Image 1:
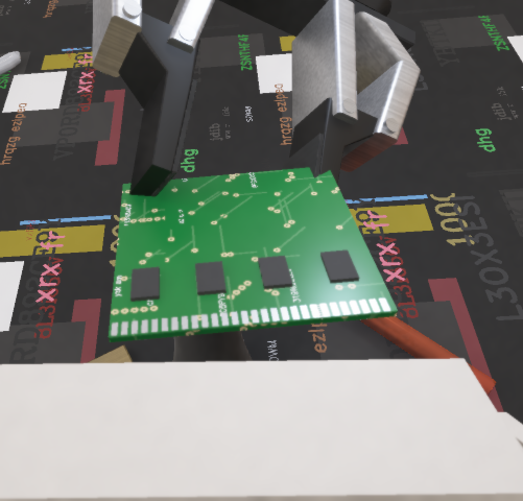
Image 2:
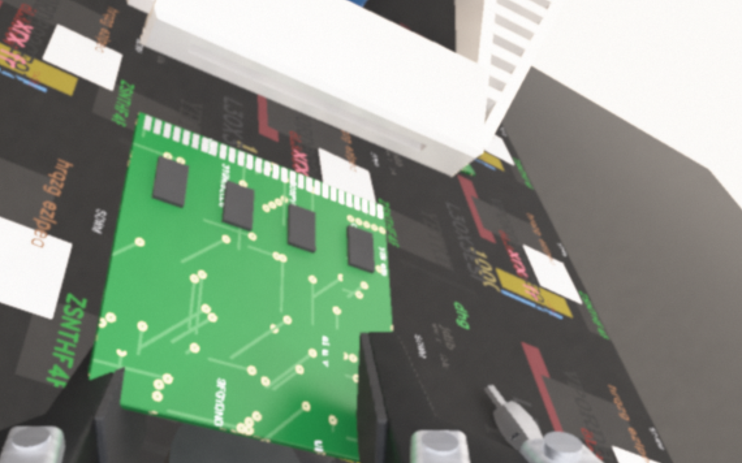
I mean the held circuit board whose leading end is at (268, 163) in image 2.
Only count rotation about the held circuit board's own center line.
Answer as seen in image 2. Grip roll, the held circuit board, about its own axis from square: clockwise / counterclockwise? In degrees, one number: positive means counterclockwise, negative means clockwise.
-29
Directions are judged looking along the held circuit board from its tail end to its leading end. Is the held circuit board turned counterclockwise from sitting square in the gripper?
no
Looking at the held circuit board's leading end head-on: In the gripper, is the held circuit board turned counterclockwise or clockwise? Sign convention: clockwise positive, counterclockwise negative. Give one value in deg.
-29
